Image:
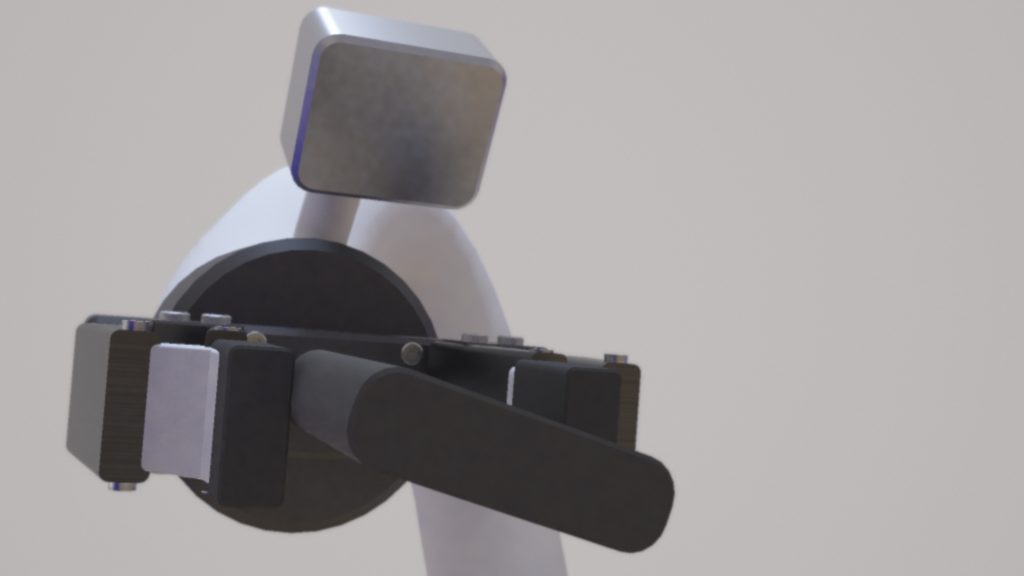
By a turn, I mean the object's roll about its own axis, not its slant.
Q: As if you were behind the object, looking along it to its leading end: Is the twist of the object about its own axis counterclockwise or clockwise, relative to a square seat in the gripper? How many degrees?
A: counterclockwise, 15.8°

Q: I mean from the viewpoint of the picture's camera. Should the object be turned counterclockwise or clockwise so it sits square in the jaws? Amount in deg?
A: counterclockwise, 15.8°

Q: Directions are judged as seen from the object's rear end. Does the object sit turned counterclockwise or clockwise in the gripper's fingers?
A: counterclockwise

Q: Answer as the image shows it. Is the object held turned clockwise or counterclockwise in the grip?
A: clockwise
